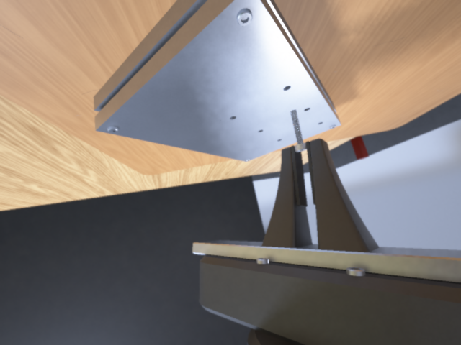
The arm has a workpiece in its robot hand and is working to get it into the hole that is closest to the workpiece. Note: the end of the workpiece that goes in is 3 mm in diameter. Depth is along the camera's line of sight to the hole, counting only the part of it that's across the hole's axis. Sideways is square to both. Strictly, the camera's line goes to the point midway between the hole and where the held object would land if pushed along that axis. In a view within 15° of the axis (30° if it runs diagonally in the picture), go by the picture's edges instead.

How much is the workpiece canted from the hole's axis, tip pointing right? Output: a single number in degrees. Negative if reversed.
4
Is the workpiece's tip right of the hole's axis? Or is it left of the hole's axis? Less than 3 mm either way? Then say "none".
none
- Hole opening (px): [287, 88]
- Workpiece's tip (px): [293, 110]
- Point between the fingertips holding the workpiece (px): [303, 145]
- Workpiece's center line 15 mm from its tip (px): [300, 142]
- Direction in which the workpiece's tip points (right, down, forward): [-0.20, -0.98, 0.06]
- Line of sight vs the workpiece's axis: 75°
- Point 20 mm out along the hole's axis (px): [298, 126]
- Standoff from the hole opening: 12.3 mm
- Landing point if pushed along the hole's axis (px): [286, 87]
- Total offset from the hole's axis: 0.9 mm
